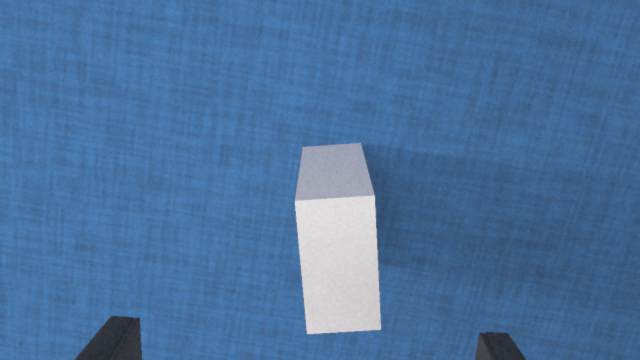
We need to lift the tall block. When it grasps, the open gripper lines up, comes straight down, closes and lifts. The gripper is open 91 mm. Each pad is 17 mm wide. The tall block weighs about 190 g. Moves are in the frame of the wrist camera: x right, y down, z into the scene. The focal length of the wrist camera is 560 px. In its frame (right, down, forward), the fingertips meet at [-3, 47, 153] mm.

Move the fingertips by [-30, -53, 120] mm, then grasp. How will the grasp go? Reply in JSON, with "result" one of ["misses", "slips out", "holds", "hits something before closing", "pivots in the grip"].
{"result": "hits something before closing"}

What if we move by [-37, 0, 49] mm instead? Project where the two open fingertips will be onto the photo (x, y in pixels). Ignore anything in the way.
[82, 304] and [334, 314]
